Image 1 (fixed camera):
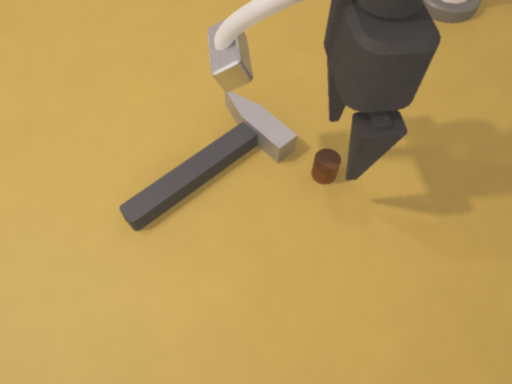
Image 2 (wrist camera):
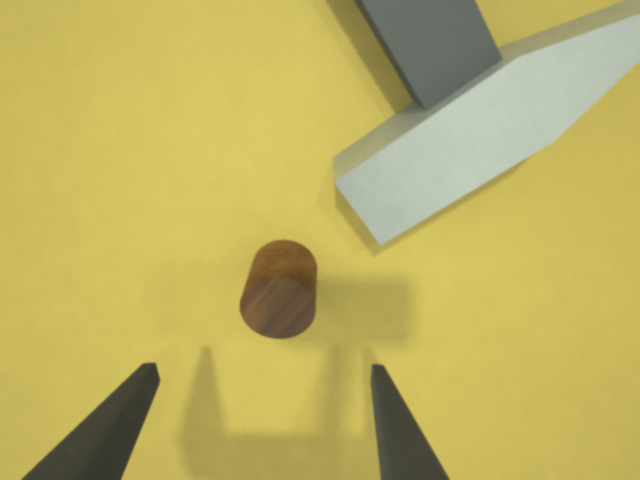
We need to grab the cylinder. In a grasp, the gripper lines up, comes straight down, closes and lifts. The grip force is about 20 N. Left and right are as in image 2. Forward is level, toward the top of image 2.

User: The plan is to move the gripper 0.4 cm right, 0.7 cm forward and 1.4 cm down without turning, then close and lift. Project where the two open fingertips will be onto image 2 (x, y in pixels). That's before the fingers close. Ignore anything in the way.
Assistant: (180, 324) and (378, 326)

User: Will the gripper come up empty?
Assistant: Yes.

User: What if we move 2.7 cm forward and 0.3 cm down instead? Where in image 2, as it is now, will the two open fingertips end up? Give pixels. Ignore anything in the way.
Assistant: (144, 297) and (375, 299)

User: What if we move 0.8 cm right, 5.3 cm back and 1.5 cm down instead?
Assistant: (214, 437) and (379, 439)
